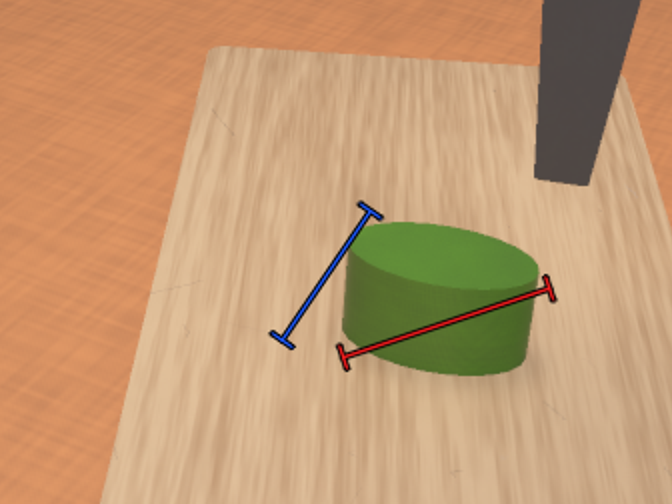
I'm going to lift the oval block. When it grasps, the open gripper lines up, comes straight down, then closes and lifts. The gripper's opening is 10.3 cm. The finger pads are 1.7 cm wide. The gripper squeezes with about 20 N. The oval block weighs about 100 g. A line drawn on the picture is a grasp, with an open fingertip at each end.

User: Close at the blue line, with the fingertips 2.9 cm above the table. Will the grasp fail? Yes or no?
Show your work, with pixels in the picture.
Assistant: Open fingertips: (282, 340) and (370, 211)
Way in: clear.
The fingers overlap it by 1.3 cm from their tips.
They meet a corner or a slope.
That's too steep for friction to hold.
Answer: Yes
